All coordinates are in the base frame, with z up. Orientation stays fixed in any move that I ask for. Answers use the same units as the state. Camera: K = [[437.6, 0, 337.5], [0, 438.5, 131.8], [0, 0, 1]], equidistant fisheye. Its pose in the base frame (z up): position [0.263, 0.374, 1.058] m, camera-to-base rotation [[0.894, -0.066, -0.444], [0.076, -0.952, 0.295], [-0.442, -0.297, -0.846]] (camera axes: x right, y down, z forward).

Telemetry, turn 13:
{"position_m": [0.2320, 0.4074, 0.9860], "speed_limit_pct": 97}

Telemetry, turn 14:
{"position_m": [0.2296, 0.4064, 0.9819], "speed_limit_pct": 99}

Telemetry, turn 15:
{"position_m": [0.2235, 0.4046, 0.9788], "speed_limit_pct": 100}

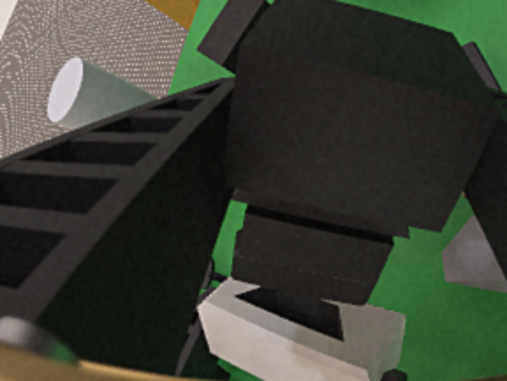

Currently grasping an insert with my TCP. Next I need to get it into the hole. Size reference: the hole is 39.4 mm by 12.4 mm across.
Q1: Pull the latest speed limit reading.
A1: 100%
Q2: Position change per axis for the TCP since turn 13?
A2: [-0.0085, -0.0028, -0.0072]
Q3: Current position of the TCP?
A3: [0.2235, 0.4046, 0.9788]
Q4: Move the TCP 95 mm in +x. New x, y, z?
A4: [0.3185, 0.4046, 0.9788]
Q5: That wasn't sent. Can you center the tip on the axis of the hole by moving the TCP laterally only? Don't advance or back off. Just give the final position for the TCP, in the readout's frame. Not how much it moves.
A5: [0.2197, 0.4072, 0.9771]
